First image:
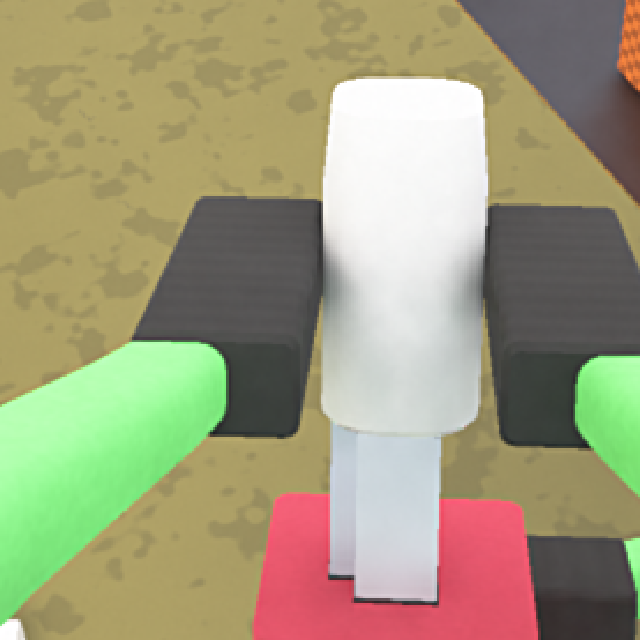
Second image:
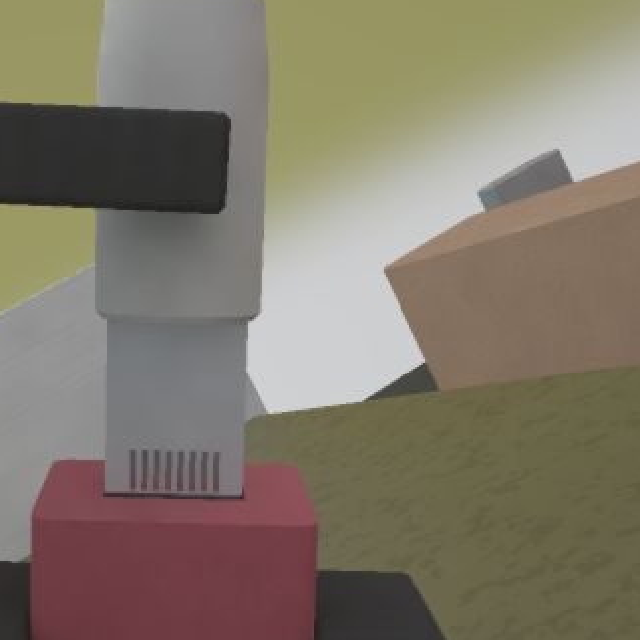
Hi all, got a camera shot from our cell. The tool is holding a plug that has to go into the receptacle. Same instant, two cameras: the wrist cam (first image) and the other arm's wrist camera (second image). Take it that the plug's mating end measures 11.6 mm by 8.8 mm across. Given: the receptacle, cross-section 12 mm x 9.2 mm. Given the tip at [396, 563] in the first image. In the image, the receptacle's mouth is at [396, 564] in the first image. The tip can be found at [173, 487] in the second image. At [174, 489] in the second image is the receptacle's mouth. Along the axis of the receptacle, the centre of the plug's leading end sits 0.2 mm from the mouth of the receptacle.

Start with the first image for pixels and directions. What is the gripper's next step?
It's lined up and straight, so slide it straight in.
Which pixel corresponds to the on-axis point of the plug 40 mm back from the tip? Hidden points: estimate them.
[407, 106]
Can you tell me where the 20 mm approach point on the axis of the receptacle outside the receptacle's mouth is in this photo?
[402, 345]
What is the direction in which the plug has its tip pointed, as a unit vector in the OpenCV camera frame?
[-0.01, 0.96, 0.26]
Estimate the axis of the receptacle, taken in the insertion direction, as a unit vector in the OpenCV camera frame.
[-0.01, 0.96, 0.26]
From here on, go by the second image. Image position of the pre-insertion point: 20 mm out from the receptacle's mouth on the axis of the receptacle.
[179, 258]
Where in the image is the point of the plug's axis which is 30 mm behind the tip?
[182, 134]
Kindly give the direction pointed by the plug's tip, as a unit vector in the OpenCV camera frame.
[-0.01, 0.98, 0.21]
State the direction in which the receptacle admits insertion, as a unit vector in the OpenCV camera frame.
[-0.01, 0.98, 0.21]
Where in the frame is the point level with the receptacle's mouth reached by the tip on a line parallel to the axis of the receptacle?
[173, 489]
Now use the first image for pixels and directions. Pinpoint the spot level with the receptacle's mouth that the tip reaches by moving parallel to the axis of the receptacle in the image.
[396, 565]
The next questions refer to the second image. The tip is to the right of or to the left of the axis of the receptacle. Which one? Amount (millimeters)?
left, 0.1 mm
